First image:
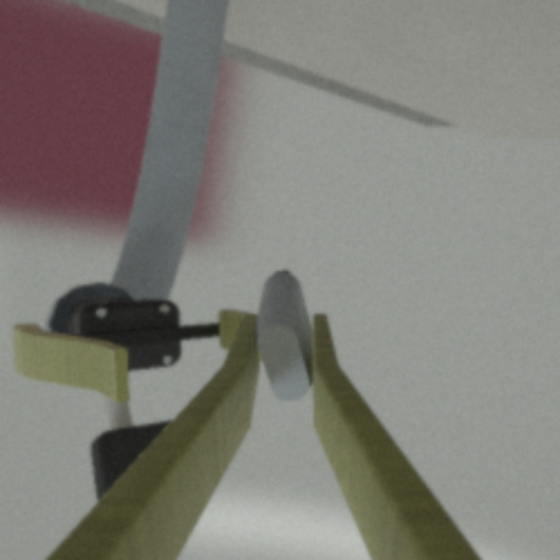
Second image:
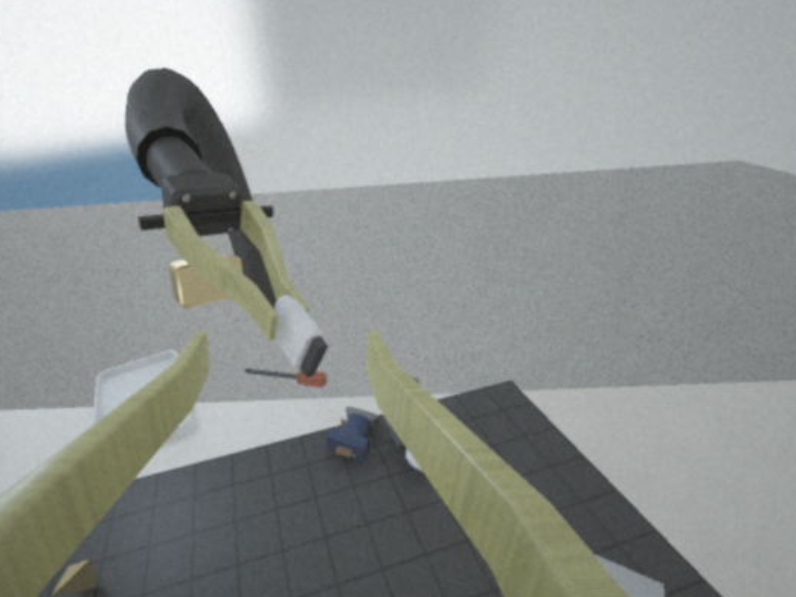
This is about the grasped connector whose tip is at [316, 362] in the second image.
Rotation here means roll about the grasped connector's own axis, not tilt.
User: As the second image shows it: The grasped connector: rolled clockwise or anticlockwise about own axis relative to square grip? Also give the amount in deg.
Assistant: 13° clockwise
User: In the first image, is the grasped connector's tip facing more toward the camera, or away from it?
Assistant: Away
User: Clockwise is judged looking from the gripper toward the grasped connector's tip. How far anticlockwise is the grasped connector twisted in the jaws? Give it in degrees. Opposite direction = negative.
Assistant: 13
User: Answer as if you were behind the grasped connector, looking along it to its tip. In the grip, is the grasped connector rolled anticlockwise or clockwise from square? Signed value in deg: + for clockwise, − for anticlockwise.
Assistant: -13
